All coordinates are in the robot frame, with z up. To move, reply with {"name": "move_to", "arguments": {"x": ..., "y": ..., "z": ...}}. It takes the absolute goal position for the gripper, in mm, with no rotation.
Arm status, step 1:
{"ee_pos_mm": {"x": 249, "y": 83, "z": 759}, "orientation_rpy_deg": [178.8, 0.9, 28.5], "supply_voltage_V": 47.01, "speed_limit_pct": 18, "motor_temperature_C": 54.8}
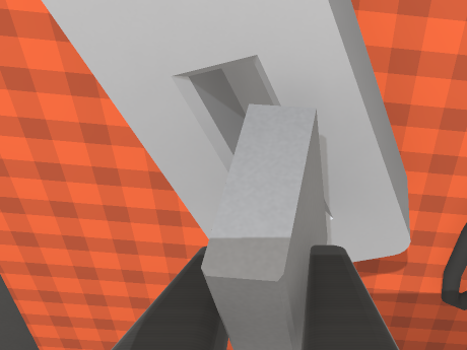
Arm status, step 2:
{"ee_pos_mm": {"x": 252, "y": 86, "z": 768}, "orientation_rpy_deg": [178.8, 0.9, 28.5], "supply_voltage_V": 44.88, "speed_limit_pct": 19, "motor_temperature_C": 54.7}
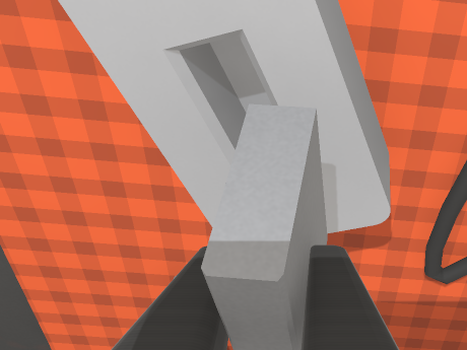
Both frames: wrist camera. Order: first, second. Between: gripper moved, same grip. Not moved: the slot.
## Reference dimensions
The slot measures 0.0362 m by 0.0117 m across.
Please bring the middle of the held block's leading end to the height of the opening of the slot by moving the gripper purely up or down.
{"name": "move_to", "arguments": {"x": 252, "y": 86, "z": 753}}
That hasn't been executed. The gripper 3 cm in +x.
{"name": "move_to", "arguments": {"x": 282, "y": 86, "z": 768}}
